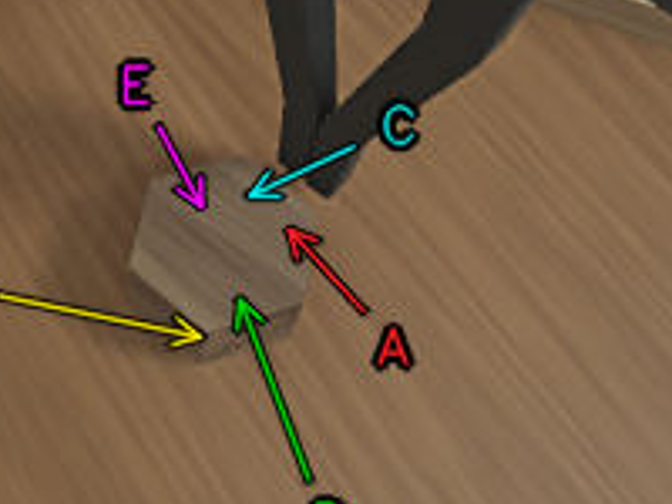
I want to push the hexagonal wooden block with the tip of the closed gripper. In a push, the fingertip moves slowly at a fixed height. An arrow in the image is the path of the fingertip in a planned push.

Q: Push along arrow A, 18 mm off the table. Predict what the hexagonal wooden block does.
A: It slides, and turns counterclockwise by about 30° (seen from above).
